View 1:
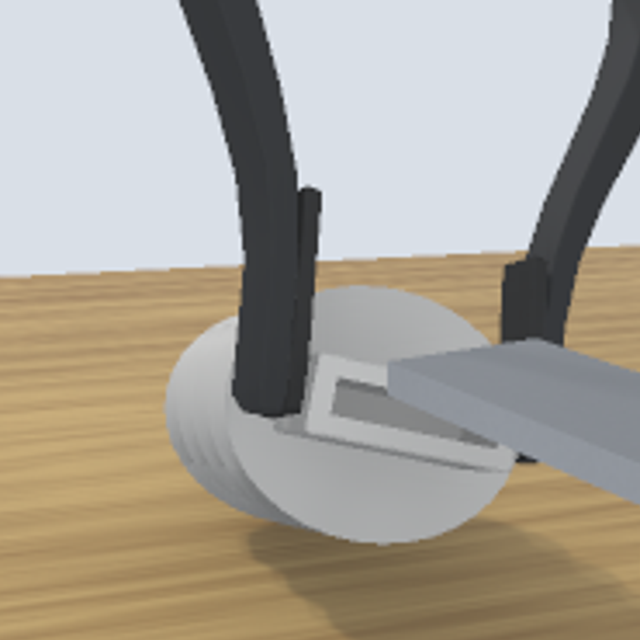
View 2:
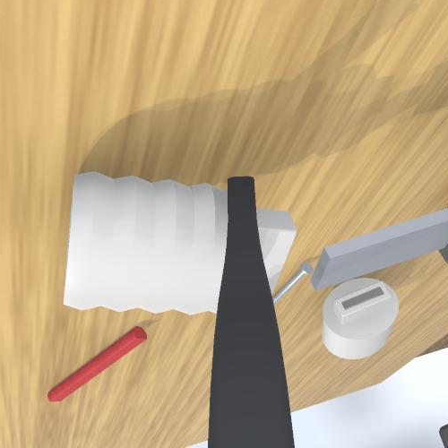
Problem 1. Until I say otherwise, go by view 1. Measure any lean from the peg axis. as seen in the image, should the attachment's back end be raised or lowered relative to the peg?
it should be raised.

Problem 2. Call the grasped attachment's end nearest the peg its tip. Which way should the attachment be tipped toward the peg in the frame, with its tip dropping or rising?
dropping

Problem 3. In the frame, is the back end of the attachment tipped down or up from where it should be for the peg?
down

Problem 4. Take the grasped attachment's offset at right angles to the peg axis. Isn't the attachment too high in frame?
No

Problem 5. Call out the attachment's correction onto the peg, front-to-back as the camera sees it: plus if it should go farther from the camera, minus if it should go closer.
-3 mm

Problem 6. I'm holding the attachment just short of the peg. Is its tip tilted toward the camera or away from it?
Toward the camera.

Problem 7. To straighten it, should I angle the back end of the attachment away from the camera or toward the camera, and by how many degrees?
Toward the camera, 19 degrees
